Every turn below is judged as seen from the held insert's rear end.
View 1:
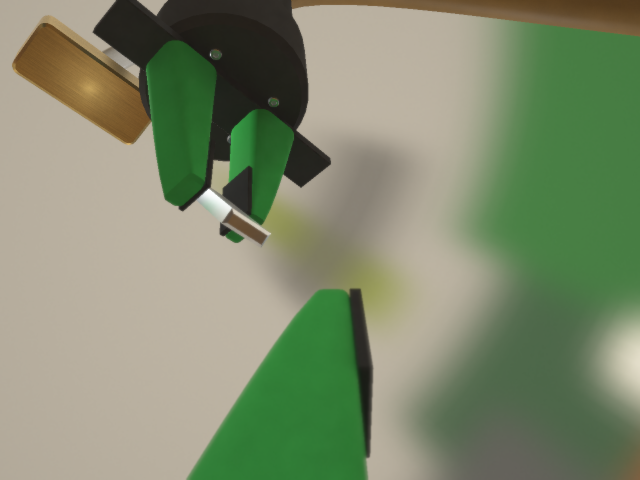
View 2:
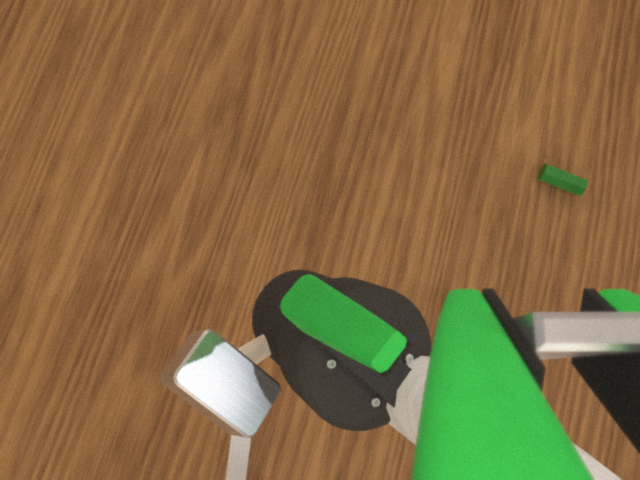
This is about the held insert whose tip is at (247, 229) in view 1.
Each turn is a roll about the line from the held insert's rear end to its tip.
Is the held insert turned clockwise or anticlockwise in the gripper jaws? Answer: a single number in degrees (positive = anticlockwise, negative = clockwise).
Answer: 0
